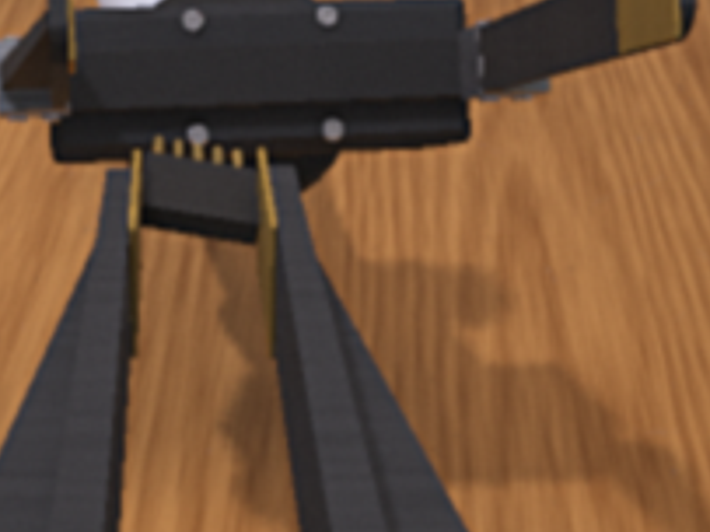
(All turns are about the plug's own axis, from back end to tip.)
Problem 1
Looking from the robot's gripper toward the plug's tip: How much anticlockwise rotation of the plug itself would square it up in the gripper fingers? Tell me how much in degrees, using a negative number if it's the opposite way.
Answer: 11
